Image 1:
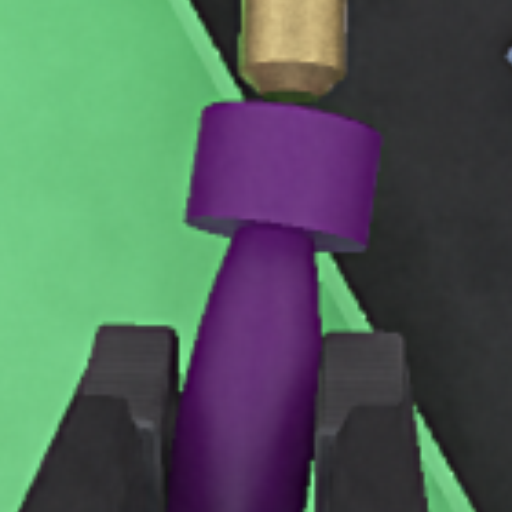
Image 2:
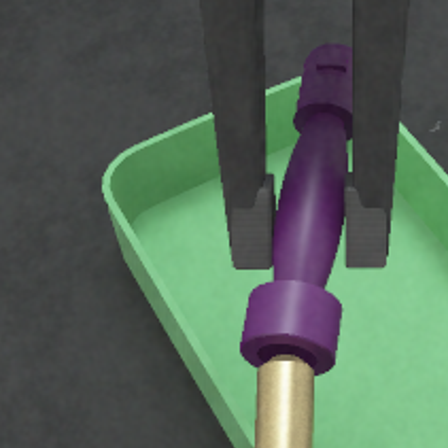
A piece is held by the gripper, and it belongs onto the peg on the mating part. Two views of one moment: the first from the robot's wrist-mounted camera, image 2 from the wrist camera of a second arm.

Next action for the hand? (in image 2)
Tilt the piece's back end 7° left, pivoting on its leading end. Move the piece 2.2 mm closer to the camera. Then slide it straight on.
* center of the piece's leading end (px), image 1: (292, 122)
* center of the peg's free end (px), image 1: (291, 96)
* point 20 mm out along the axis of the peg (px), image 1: (283, 335)
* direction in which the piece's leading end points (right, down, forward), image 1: [0.14, -0.98, 0.17]
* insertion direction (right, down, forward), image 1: [0.02, -0.99, 0.17]
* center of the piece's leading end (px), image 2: (287, 357)
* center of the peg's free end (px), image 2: (286, 361)
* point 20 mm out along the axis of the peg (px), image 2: (289, 254)
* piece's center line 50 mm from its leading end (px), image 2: (326, 117)
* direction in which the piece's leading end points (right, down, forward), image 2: [-0.12, 0.93, -0.36]
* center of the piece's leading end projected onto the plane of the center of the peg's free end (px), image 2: (286, 367)
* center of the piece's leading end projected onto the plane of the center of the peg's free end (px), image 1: (292, 101)

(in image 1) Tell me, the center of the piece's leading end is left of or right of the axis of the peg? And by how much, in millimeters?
right, 0.2 mm
